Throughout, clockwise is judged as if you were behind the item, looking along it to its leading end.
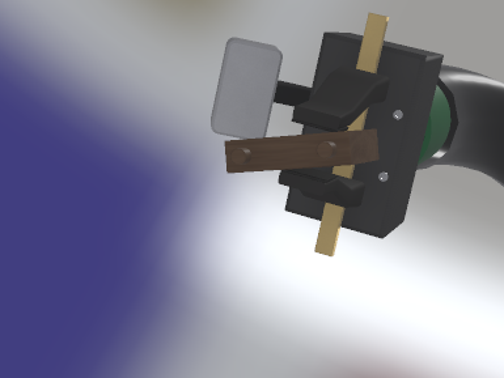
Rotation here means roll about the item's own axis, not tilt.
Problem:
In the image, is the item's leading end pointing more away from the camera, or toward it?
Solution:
toward

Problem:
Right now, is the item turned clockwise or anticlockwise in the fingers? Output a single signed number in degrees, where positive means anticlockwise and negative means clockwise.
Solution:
-19
